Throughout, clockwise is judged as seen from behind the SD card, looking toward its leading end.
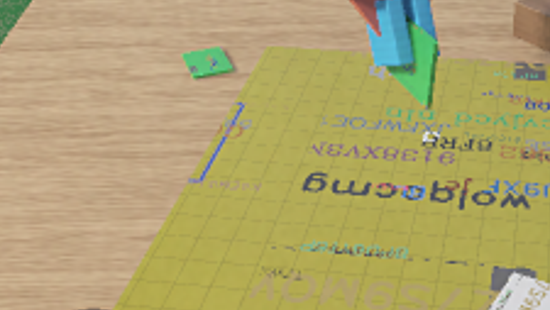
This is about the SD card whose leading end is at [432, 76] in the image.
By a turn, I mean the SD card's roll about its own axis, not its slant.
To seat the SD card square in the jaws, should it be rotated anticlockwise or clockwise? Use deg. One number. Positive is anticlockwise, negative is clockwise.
-6.2
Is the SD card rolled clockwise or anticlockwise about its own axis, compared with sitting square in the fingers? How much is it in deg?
6.2° anticlockwise
